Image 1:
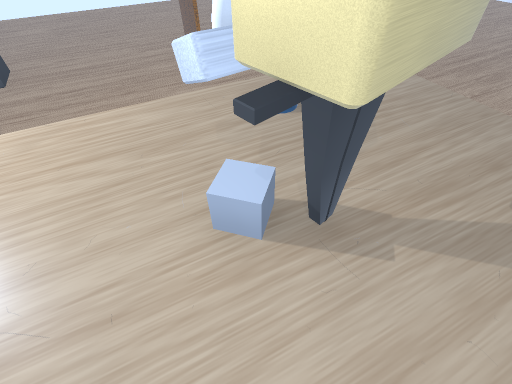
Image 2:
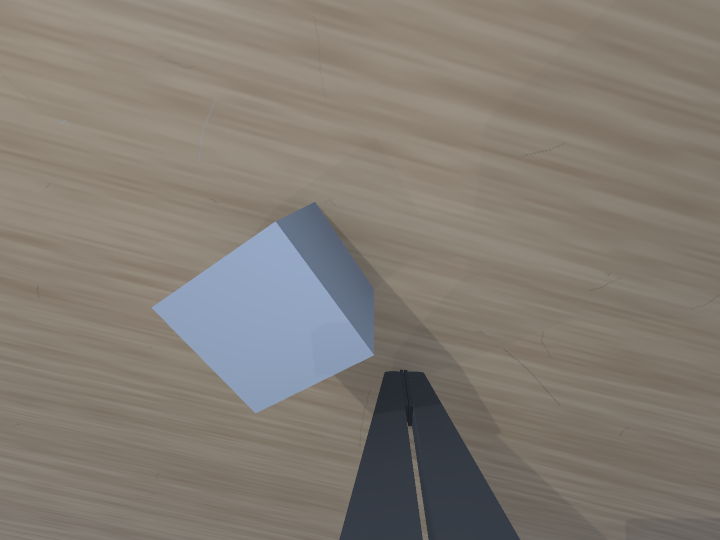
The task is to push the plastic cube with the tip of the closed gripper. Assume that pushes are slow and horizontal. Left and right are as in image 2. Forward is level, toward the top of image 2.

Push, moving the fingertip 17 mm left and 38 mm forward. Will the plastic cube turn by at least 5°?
Yes.

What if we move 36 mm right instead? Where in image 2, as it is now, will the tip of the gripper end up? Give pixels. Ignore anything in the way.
(504, 383)
